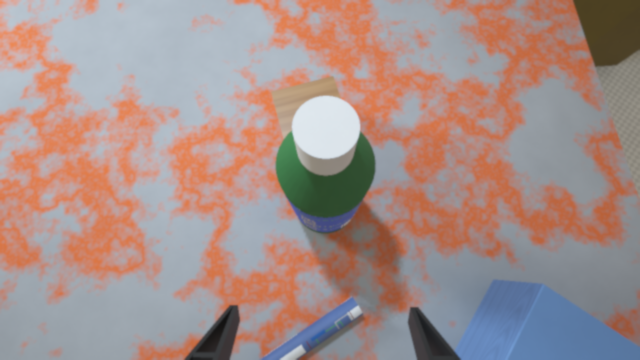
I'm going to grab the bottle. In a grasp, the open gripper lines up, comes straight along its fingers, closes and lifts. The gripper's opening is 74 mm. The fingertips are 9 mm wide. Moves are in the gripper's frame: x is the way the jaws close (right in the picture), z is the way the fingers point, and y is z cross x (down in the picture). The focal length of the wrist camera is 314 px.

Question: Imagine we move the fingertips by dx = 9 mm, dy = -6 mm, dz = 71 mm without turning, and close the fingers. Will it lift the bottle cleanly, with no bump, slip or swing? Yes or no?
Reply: No

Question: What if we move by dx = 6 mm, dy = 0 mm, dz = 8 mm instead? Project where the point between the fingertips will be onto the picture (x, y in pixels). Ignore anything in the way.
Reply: [337, 300]

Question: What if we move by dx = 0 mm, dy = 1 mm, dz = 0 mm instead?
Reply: [323, 315]

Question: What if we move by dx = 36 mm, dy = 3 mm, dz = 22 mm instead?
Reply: [394, 283]

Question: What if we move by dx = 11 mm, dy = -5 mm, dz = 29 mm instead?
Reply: [344, 261]

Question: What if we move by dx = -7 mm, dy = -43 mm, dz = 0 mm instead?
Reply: [306, 231]

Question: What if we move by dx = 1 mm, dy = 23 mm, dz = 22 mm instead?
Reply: [325, 310]

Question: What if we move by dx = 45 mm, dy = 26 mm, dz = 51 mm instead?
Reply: [397, 277]
